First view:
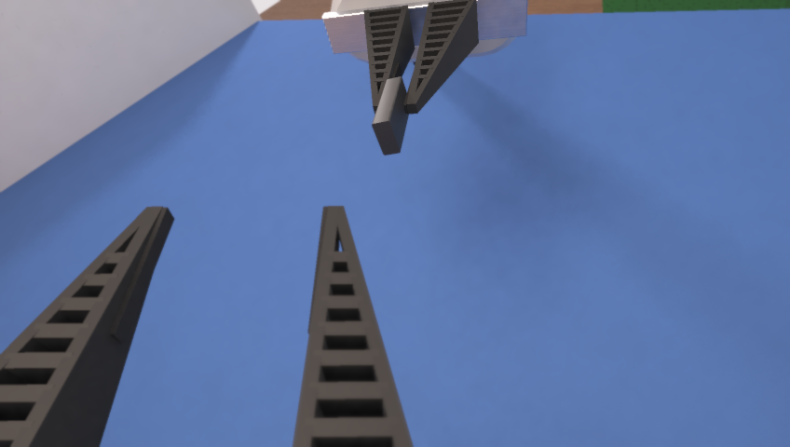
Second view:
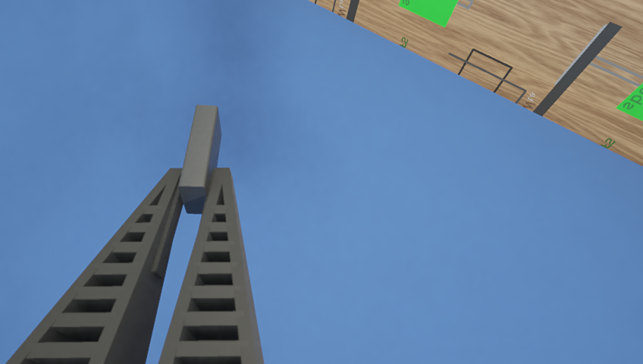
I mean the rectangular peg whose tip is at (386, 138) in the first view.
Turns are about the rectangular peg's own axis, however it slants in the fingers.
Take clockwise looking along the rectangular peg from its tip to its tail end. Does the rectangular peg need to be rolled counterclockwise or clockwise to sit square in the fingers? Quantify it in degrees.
Clockwise, 7 degrees
